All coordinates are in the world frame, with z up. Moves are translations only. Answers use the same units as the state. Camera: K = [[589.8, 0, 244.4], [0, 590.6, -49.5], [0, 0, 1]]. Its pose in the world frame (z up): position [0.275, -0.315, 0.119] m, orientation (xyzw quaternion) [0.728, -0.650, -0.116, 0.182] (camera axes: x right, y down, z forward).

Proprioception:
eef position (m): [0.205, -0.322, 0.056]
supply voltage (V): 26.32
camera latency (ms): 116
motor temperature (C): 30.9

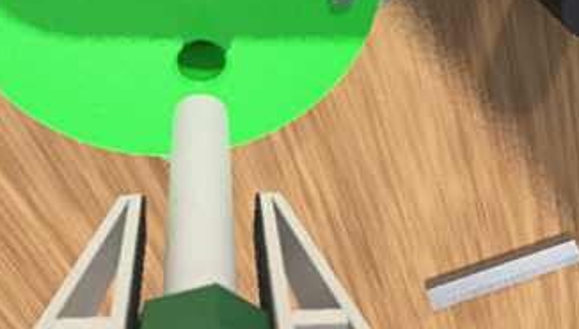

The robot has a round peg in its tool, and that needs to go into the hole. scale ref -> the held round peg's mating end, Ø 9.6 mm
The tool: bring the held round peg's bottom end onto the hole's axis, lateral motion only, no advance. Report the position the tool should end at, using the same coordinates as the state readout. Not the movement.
[0.204, -0.322, 0.056]
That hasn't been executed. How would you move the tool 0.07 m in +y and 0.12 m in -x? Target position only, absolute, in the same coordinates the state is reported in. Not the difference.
[0.085, -0.252, 0.056]
